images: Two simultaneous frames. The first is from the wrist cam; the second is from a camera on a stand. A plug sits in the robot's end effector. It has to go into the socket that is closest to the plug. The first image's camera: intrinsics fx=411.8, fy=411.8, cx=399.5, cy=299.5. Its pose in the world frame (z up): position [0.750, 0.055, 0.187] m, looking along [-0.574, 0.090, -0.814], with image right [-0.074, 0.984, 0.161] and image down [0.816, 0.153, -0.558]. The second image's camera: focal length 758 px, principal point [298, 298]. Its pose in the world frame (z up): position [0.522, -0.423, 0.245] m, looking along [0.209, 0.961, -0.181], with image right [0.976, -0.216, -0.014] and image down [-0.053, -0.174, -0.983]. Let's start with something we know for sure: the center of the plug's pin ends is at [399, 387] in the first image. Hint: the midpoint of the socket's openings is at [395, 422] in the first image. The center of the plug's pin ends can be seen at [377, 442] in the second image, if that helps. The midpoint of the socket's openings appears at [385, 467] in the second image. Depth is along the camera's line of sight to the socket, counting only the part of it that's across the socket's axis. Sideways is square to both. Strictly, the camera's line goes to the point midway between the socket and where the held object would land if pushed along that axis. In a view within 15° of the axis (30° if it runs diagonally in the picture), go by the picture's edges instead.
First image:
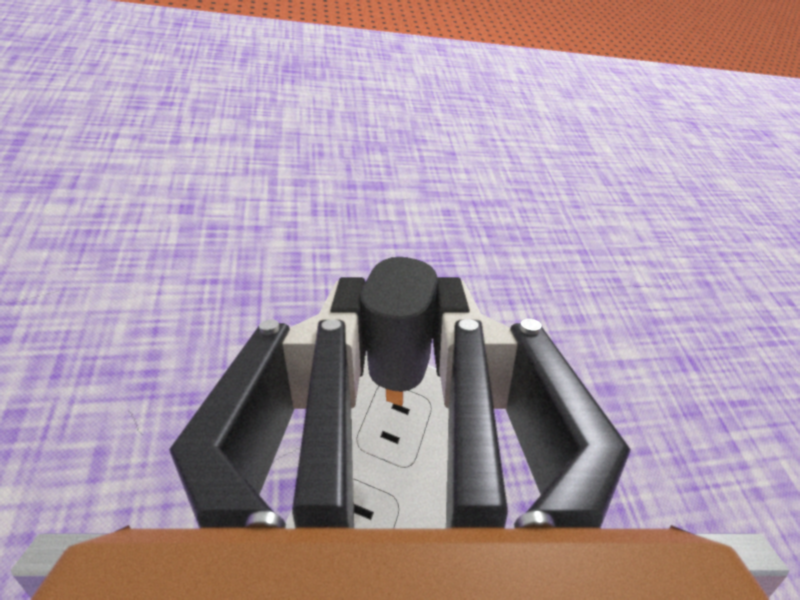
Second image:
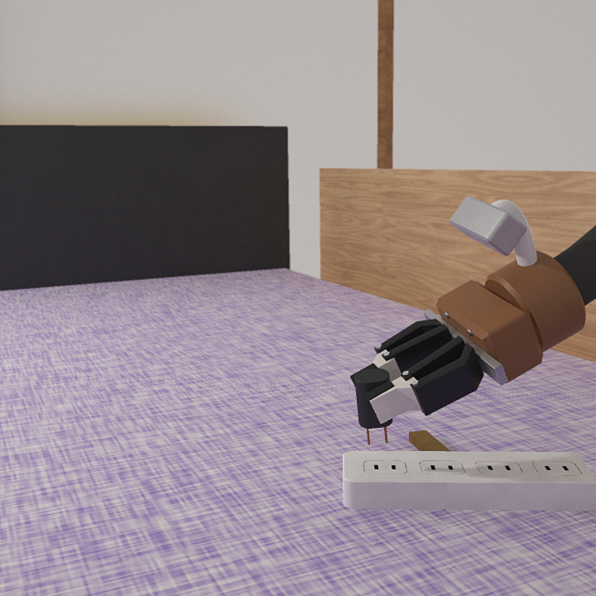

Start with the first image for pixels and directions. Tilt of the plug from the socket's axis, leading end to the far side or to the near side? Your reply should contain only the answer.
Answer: near side
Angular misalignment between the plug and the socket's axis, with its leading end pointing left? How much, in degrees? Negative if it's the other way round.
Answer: -12
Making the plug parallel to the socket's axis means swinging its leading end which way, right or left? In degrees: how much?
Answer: 12 deg left
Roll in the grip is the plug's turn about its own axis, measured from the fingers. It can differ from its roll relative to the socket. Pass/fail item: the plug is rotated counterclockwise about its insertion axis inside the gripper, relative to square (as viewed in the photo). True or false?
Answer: False
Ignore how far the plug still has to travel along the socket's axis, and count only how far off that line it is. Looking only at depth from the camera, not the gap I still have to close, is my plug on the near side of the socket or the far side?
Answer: It's on the far side.
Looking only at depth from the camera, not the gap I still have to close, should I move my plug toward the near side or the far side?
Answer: Toward the near side.
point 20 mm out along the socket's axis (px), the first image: [403, 405]
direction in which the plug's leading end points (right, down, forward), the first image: [0.00, 0.68, 0.73]
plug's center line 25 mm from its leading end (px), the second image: [374, 412]
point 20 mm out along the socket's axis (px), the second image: [385, 441]
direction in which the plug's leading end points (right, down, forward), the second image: [0.11, 0.92, 0.37]
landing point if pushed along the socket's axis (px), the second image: [377, 469]
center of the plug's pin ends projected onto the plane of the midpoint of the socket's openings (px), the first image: [391, 407]
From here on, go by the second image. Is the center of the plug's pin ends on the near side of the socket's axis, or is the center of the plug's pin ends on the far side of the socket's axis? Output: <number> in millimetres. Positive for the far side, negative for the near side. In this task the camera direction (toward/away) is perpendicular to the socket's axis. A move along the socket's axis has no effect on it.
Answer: -4
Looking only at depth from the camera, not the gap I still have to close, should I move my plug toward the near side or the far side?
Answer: Toward the far side.
